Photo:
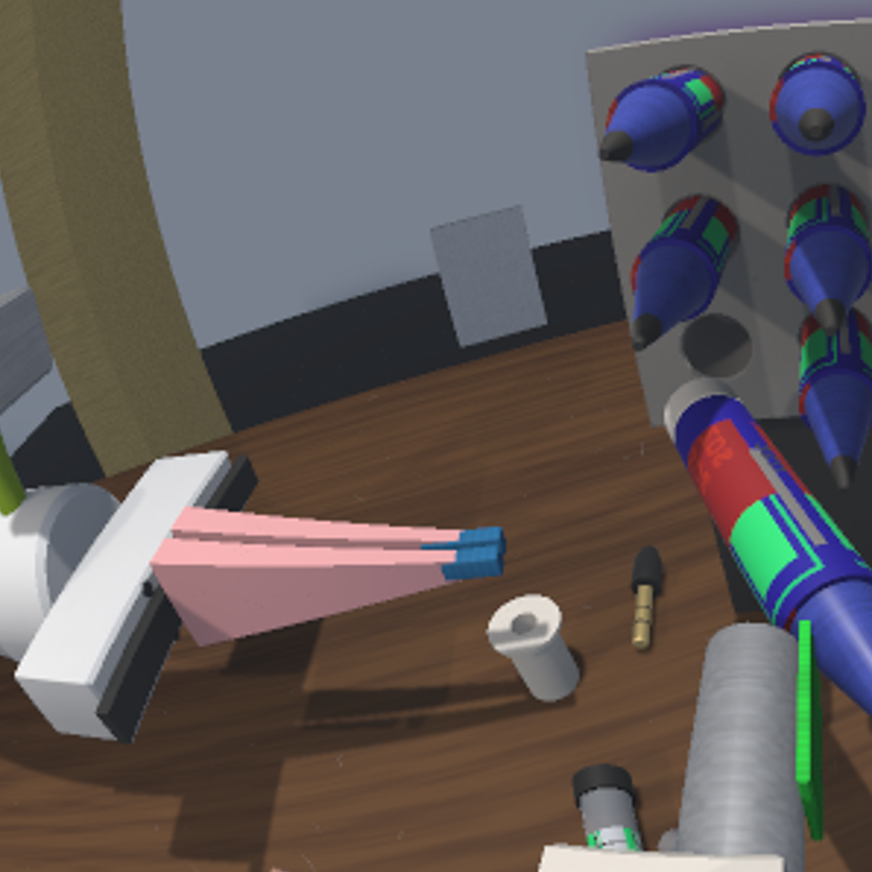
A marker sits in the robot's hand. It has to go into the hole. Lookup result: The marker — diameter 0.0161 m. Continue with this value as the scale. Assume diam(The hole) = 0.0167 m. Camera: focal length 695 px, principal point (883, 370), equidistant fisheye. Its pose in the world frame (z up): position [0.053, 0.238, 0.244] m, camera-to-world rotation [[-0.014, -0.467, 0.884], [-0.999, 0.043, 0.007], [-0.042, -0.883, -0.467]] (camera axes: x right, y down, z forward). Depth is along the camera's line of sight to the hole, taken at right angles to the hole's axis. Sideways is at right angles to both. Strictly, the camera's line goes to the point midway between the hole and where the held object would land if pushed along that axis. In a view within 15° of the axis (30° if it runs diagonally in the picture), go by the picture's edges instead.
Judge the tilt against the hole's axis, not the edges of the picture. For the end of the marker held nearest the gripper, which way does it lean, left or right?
right
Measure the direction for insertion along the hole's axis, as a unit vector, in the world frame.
[1.00, 0.07, 0.00]
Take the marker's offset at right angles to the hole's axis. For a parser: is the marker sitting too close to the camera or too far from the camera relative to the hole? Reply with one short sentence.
It is too far from the camera.
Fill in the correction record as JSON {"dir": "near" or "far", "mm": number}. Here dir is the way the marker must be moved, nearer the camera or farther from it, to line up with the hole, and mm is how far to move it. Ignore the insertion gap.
{"dir": "near", "mm": 2}
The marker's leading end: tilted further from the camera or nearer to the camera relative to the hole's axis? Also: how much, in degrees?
10° further
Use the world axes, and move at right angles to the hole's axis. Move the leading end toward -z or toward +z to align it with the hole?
+z
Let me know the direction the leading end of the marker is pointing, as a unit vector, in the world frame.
[0.88, 0.48, 0.01]
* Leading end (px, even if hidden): (700, 411)
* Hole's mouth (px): (717, 348)
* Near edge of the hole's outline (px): (726, 317)
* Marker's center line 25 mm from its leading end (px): (739, 474)
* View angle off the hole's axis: 27°
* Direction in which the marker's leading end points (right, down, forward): [-0.49, -0.40, 0.78]
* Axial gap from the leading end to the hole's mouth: 25 mm
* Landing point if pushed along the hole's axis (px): (716, 356)
